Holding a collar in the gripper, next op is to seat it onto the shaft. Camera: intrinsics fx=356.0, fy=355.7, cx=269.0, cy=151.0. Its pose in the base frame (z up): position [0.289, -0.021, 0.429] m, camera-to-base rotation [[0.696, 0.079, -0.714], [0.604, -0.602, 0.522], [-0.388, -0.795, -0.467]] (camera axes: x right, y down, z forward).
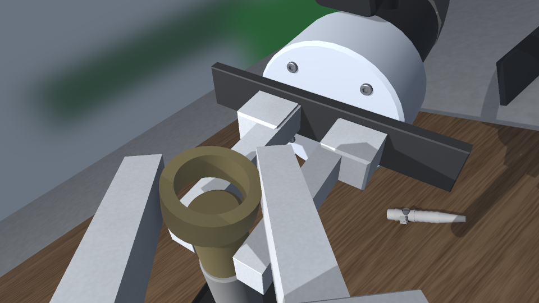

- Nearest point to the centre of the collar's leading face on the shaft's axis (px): (211, 203)
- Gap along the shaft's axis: 4.2 mm
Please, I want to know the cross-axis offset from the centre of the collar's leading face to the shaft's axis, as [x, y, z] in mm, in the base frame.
[-0.2, 0.5, 0.1]
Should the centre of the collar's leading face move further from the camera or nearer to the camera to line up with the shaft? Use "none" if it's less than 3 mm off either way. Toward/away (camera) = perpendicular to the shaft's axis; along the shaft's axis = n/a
none
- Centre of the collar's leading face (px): (210, 204)
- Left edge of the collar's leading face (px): (161, 214)
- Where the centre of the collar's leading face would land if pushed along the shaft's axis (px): (213, 212)
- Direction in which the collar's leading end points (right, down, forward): [-0.16, 0.68, 0.71]
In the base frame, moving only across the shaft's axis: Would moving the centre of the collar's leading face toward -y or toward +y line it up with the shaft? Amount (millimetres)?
0.5 mm +y
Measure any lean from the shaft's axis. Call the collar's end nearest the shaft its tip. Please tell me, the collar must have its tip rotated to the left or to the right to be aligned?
To the right.
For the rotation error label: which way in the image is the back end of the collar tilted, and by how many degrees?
Right, 12°
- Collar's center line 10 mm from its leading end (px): (212, 182)
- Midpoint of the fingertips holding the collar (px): (212, 170)
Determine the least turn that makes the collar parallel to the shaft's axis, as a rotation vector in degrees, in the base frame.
[7, -9, -3]
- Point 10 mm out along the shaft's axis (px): (207, 190)
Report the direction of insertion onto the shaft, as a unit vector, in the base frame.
[-0.43, 0.00, -0.90]
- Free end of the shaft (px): (213, 211)
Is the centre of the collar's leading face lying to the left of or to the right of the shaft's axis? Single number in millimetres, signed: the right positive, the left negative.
-0.3
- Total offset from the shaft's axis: 0.5 mm
